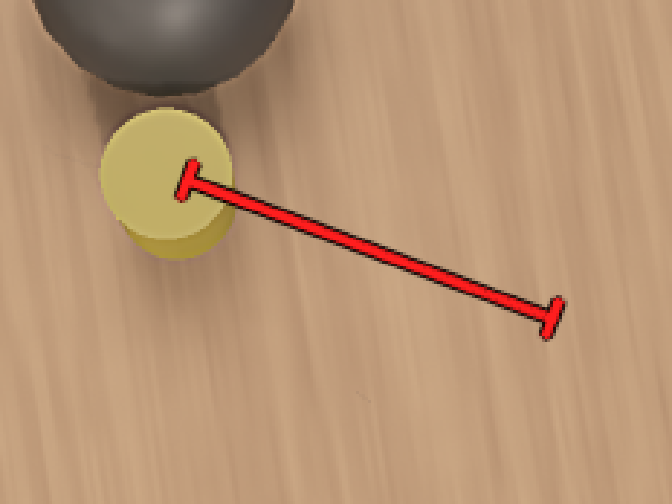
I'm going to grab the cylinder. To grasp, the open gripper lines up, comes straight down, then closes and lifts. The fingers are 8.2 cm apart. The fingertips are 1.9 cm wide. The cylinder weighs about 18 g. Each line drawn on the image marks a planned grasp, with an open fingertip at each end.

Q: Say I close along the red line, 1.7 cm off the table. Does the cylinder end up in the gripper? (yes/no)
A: no
